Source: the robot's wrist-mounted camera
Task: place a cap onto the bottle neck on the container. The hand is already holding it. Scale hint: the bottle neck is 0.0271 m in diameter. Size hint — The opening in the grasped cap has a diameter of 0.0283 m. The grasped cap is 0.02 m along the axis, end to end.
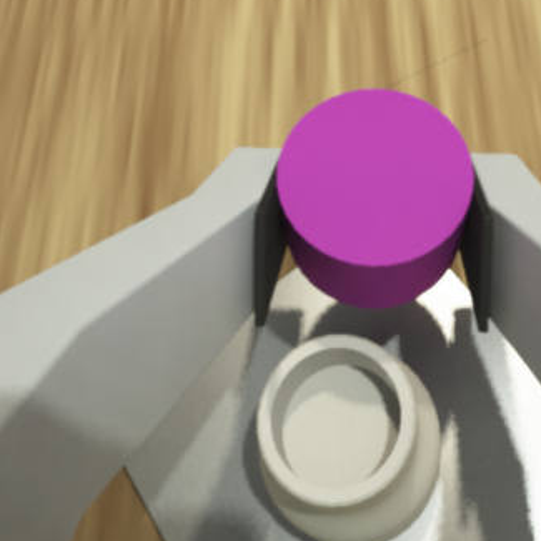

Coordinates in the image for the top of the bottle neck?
[335, 415]
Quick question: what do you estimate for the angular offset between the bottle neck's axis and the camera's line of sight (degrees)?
11.6 deg
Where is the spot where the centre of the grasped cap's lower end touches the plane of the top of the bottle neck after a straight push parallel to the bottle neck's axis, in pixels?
[375, 231]
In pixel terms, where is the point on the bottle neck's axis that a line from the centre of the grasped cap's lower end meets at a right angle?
[332, 409]
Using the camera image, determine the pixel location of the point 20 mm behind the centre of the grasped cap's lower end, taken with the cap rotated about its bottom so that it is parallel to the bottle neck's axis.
[365, 176]
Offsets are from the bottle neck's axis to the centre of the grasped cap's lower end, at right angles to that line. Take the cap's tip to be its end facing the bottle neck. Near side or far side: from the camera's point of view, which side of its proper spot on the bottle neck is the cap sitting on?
Far side
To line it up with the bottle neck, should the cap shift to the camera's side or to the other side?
the camera's side
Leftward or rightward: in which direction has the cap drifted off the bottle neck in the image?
Rightward
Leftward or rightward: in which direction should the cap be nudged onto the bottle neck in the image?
Leftward
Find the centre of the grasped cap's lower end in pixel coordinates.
[374, 221]
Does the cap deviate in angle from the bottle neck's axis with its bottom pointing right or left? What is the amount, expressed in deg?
left, 5.1 deg
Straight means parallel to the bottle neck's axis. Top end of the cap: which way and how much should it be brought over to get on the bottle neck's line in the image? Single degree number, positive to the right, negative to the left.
-5.1°
